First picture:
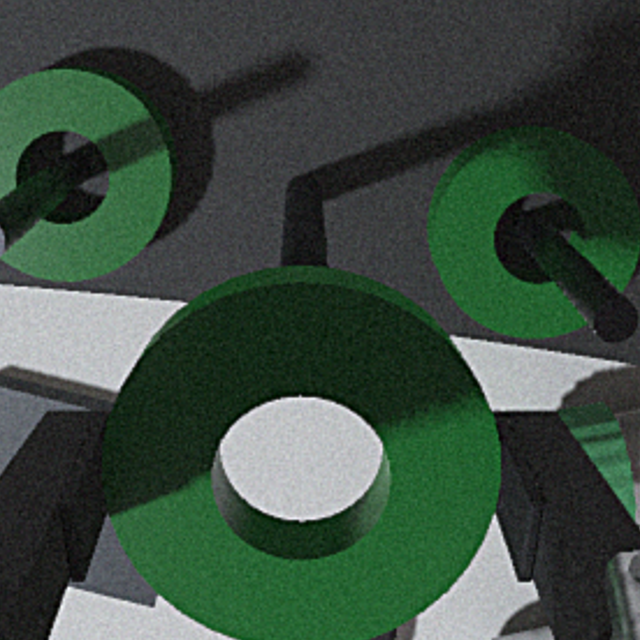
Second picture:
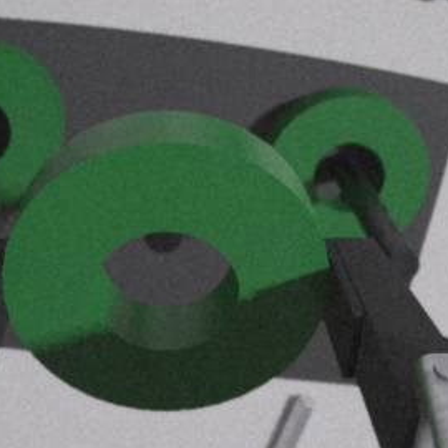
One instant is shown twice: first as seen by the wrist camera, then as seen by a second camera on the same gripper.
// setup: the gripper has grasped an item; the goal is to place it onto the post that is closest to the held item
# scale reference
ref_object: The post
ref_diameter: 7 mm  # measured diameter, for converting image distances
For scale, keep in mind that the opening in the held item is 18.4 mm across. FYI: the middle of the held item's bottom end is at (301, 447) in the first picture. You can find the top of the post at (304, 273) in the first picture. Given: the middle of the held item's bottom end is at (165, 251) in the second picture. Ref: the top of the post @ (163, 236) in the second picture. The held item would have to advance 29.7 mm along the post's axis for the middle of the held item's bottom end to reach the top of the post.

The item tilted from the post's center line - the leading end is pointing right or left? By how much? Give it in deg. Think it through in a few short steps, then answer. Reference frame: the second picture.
Leading end at (165, 251)
10 mm back along its center line: (165, 294)
If it were straight, that would be at (165, 287)
The difference has a component of 0.2 px right
At about 8.01 px/mm, that's 0.2 / 8.01 = 0.0 mm
Its back end leans asin(0.0 / 10) = 0° that way
Final answer: 0°
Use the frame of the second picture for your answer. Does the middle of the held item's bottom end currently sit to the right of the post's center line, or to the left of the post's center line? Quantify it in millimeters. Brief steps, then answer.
Leading end at (165, 251), post at (163, 236)
Gap along the axis ≈ 29.7 mm
Pushed straight on, it lands at (165, 175)
Its miss has a component of 2.2 px right
Scale that way ≈ 5.71 px/mm
Offset = 2.2 / 5.71 = 0.4 mm
Final answer: right, 0.4 mm
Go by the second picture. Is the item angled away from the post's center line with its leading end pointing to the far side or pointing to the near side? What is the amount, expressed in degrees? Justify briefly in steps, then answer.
If it were straight, the item would be seen about 26° from end-on
It's seen about 33° from end-on
Its back end leans 33 - 26 = 7° to the far side, so its leading end points to the near side
Final answer: near side, 7°
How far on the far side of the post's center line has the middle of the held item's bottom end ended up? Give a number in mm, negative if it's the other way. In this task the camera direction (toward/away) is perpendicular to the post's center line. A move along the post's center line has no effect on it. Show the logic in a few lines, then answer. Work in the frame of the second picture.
The second picture: leading end at (165, 251), post at (163, 236)
The first picture: leading end at (301, 447), post at (304, 273)
Let g be the gap along the axis, d the offset away from the second picture's camera, and s the offset to the right in the second picture
s ≈ 0.4 mm
In the second picture it looks 2.2 mm out along the axis: 0.42 g + 0.91 d = 2.2
In the first picture it looks 19.5 mm out along the axis: 0.29 g - 0.96 d - 0.02 s = 19.5
Solving: g = 29.8 mm, d = -11.3 mm
Final answer: -11.3
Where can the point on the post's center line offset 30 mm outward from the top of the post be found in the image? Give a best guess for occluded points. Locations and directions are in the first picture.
(305, 353)
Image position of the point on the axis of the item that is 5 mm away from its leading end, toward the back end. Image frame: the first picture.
(301, 464)
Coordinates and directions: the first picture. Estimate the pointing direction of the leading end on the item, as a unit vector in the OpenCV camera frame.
[0.00, -0.40, 0.92]
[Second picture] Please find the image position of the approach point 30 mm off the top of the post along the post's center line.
(162, 324)
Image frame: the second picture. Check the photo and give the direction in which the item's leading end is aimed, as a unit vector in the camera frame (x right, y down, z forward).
[0.00, -0.59, 0.81]
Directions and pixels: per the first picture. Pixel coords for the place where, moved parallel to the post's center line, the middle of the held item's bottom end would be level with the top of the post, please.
(301, 350)
